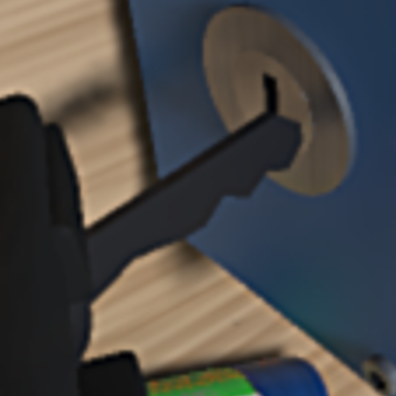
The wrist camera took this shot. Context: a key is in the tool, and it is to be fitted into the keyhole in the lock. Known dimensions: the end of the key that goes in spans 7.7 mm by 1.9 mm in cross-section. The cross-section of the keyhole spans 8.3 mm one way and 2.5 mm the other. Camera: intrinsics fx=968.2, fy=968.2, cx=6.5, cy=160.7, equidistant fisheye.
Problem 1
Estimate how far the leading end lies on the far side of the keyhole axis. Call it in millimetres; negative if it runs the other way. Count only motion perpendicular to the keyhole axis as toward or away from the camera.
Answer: -4.1
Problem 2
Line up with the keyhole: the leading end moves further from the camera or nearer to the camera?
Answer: Further
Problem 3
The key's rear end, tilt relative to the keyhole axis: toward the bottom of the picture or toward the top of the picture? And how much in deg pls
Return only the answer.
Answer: Down, 1 degree
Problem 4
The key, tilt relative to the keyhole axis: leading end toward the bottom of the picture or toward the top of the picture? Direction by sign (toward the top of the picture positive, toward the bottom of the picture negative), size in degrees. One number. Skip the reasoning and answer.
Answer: 1
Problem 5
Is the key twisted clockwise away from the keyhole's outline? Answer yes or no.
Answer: No
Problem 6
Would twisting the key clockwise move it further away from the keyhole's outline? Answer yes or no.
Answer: No
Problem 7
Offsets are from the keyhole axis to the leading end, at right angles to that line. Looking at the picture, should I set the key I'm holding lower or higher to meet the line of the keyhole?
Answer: higher
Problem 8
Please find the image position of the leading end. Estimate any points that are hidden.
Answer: (296, 129)
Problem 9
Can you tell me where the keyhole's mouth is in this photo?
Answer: (271, 103)
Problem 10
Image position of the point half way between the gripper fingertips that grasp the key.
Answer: (12, 295)
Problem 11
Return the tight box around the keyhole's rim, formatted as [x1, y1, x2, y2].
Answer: [262, 70, 280, 135]
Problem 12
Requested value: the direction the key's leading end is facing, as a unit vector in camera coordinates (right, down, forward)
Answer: [0.82, -0.48, 0.32]
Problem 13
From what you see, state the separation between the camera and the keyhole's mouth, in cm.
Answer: 11.6 cm
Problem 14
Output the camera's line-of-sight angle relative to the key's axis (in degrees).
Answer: 56 degrees
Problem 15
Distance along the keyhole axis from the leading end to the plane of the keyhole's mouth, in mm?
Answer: 1.7 mm
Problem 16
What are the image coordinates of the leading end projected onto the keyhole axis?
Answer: (261, 109)
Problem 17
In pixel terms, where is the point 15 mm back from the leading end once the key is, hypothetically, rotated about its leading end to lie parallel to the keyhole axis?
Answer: (197, 194)
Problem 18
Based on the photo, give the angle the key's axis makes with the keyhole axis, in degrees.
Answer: 2 degrees
